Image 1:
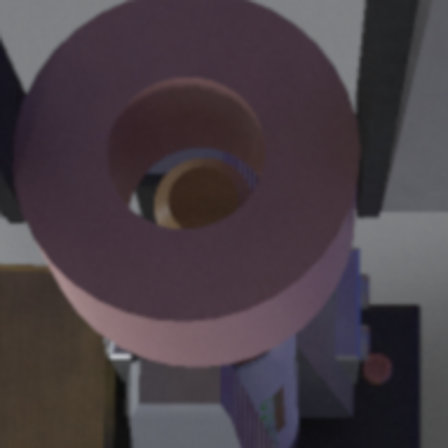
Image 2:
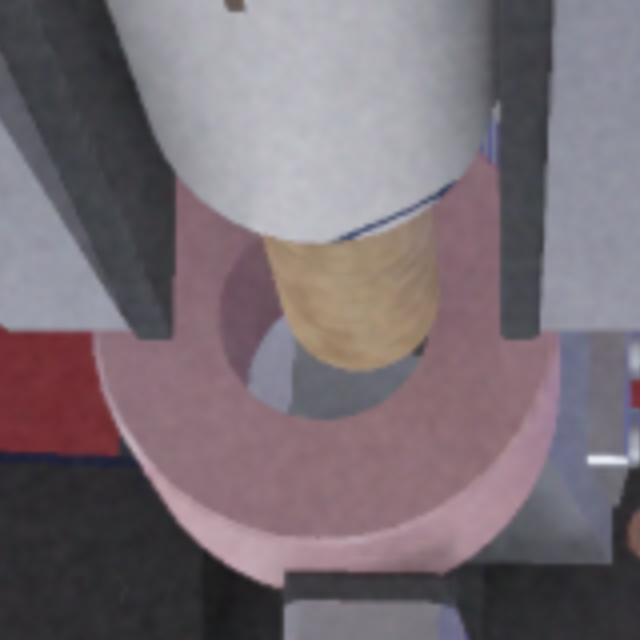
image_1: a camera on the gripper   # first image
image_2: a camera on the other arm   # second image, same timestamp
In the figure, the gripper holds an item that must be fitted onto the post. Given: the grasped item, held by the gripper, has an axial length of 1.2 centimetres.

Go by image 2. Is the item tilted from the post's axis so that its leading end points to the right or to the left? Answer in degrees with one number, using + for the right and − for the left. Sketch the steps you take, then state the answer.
Leading end at (324, 316)
10 mm back along its center line: (342, 377)
If it were straight, that would be at (337, 375)
The difference has a component of 4.7 px to the right
At about 19.36 px/mm, that's 4.7 / 19.36 = 0.2 mm
Its rear end leans asin(0.2 / 10) = 1° that way, so its leading end points to the left
Answer: -1
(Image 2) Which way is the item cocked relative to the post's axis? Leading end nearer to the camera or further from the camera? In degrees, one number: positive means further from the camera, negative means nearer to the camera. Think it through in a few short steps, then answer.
Leading end at (324, 316)
10 mm back along its center line: (342, 377)
If it were straight, that would be at (337, 375)
The difference has a component of 2.6 px nearer to the camera
At about 18.83 px/mm, that's 2.6 / 18.83 = 0.1 mm
Its rear end leans asin(0.1 / 10) = 1° that way, so its leading end points further from the camera
Answer: 1
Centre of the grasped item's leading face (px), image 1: (199, 215)
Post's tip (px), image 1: (202, 200)
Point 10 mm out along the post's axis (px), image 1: (193, 151)
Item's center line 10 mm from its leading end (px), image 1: (188, 163)
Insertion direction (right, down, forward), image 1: [0.02, 0.14, 0.99]
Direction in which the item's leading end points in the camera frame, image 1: [0.03, 0.16, 0.99]
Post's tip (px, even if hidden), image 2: (361, 300)
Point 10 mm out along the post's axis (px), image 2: (372, 362)
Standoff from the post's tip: 2.2 mm
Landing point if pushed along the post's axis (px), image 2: (321, 301)
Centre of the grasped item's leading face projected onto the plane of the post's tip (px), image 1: (201, 225)
